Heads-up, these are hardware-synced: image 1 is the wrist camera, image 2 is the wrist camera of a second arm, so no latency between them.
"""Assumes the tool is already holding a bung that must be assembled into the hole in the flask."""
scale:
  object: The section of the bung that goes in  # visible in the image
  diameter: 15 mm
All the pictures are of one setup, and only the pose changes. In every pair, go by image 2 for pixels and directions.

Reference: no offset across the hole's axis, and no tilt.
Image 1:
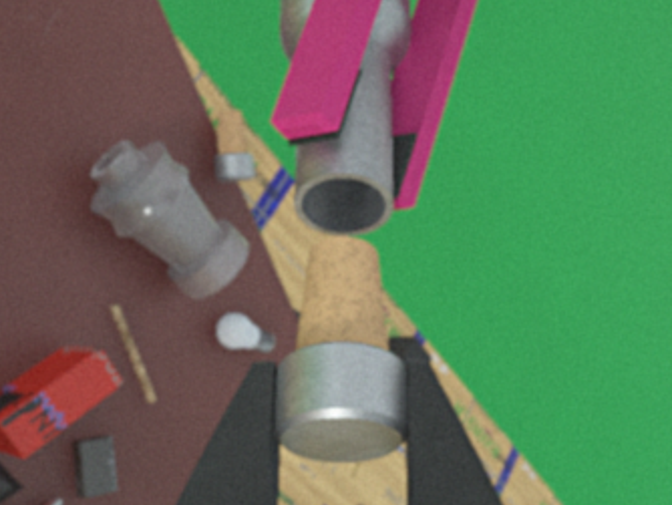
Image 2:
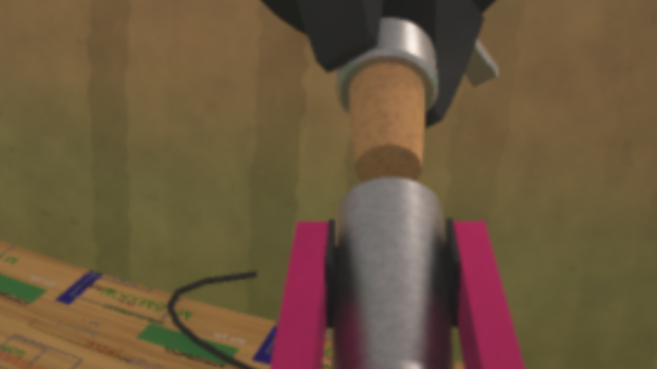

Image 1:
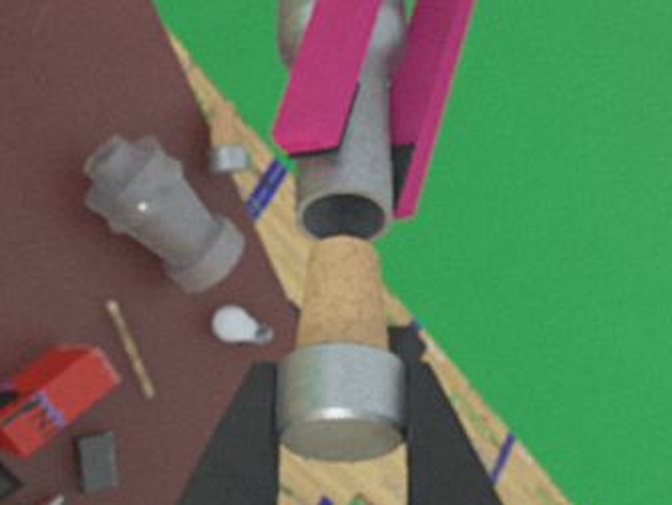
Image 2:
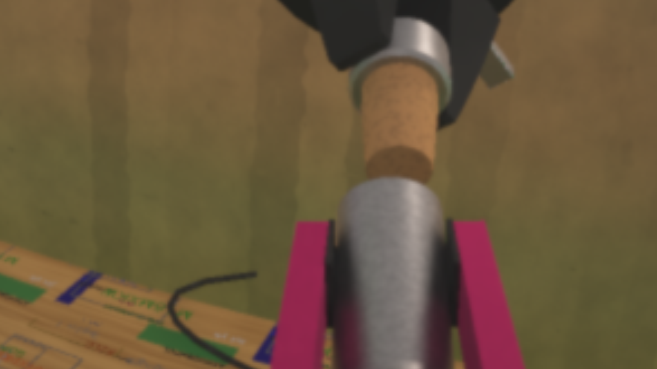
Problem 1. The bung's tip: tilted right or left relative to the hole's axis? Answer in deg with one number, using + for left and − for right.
2
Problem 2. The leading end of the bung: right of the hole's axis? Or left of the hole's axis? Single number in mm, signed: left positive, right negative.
-1.9
